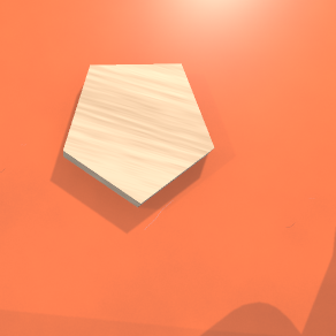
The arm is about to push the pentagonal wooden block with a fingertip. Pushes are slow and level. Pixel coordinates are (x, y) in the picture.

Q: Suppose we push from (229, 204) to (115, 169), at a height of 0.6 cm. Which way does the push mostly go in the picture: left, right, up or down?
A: left

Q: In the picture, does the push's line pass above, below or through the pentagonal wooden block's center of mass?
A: Below it

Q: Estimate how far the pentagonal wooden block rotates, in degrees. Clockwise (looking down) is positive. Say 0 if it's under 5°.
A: 32
